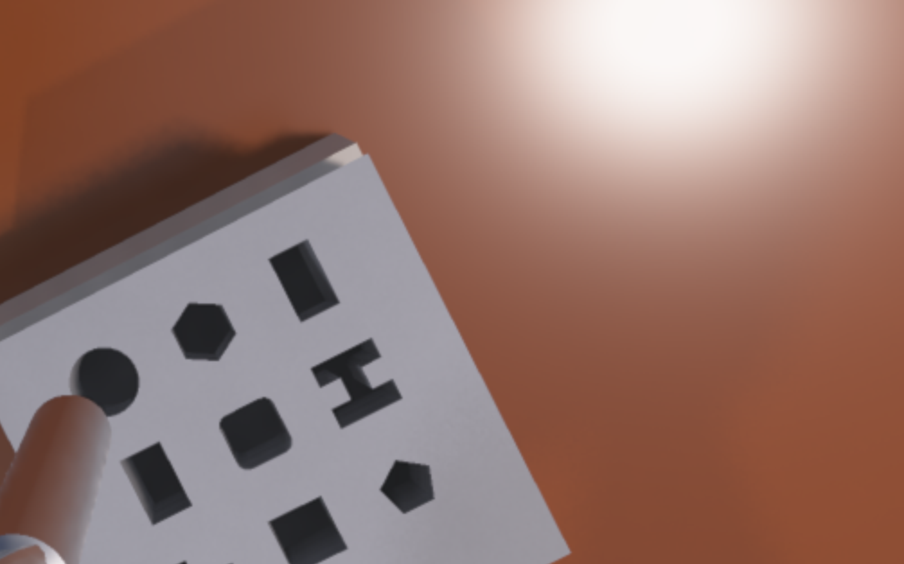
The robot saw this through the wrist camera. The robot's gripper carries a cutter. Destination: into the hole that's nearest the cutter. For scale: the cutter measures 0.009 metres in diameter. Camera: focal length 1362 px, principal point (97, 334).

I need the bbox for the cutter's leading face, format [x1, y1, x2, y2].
[38, 400, 104, 462]
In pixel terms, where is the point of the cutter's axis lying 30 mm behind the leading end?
(31, 543)
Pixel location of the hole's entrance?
(104, 382)
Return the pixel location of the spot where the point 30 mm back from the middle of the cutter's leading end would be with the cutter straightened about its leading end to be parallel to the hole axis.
(45, 470)
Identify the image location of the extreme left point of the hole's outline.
(69, 382)
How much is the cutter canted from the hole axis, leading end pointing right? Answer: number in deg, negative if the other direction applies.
3
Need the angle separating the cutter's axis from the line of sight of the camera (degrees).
20 deg
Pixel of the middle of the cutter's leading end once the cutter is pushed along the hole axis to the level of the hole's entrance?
(104, 382)
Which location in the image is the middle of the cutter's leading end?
(71, 431)
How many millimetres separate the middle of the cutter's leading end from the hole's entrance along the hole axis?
Hard to tell when looking along the axis: probably 66 to 89 mm. A side view would help.
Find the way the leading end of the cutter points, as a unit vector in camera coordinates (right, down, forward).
[0.10, -0.26, 0.96]
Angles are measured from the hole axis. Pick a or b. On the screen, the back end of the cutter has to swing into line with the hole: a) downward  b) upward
b
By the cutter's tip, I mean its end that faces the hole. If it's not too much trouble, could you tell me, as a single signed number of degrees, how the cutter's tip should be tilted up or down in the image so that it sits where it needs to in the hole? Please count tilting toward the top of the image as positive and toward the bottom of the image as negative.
-13°
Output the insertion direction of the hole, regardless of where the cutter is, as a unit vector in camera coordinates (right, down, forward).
[0.06, -0.04, 1.00]
